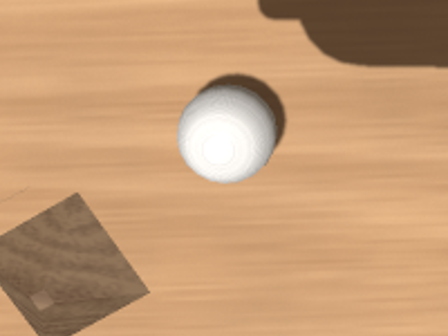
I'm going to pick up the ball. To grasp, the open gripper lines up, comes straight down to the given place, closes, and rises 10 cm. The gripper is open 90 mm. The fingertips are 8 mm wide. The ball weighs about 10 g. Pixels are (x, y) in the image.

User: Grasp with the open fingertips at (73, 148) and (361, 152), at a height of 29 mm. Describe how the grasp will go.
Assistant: It slips out of the fingers as they lift.
